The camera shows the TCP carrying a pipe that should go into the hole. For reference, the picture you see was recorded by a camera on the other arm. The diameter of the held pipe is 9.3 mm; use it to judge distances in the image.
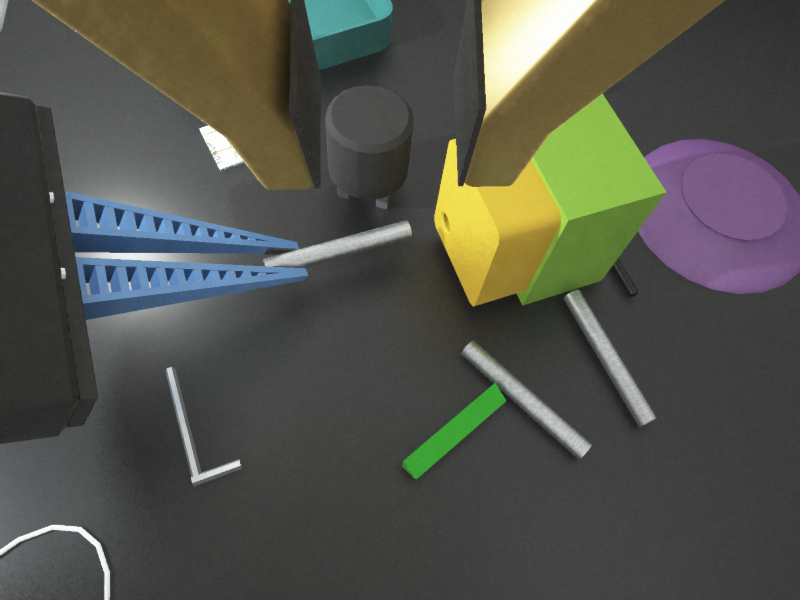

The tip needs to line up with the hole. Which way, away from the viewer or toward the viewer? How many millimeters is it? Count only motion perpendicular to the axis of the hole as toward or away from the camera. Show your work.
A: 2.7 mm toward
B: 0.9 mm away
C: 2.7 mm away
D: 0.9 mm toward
Tip at [408, 229], hole at [445, 222]
Gap along the axis ≈ 18.5 mm
Pushed straight in, it lands at [442, 219]
Its miss has a component of 1.6 px away from the viewer
Scale that way ≈ 0.6 px/mm
Offset = 1.6 / 0.6 = 2.7 mm
Final answer: A
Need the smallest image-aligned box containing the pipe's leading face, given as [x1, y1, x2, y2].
[405, 220, 411, 238]
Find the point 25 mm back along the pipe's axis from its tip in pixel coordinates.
[360, 242]
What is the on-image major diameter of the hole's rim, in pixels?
19
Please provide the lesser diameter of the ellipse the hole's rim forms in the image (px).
6
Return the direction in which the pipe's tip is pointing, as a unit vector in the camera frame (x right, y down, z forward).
[0.94, -0.28, 0.20]
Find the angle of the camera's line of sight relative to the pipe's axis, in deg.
76
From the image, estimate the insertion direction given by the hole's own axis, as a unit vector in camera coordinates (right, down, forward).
[0.94, -0.28, 0.20]
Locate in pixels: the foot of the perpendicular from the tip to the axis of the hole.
[410, 232]
